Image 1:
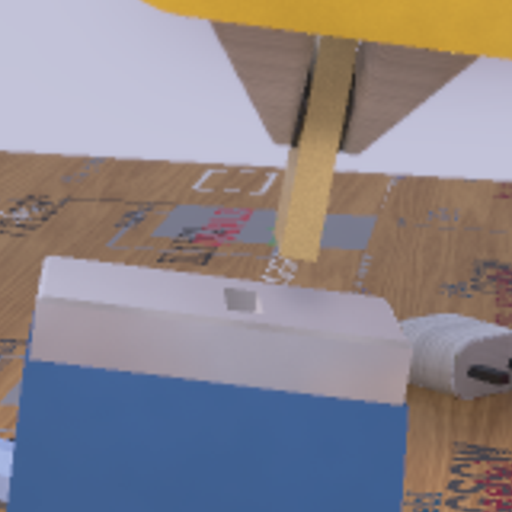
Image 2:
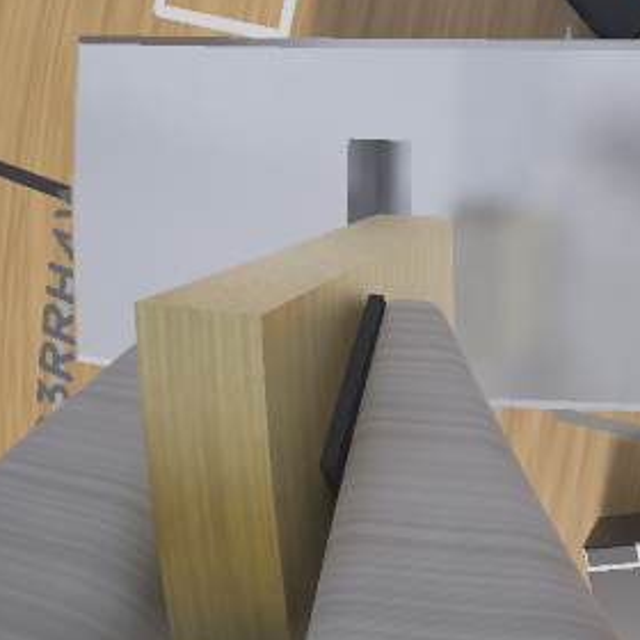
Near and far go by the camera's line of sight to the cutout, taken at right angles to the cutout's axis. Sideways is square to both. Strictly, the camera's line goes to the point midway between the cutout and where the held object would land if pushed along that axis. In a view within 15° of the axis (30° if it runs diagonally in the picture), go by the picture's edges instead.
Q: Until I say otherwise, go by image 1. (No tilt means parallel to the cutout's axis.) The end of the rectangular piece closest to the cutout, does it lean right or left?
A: It leans left.
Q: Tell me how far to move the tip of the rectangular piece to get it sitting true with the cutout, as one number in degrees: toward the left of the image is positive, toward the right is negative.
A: -2°
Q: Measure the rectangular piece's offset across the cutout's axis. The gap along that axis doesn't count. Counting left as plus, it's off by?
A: -10.6 mm
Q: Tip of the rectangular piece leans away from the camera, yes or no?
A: Yes
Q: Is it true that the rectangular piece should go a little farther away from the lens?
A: Yes
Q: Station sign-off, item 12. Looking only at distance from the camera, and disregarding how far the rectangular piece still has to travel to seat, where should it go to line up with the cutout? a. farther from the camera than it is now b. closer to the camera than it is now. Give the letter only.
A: a
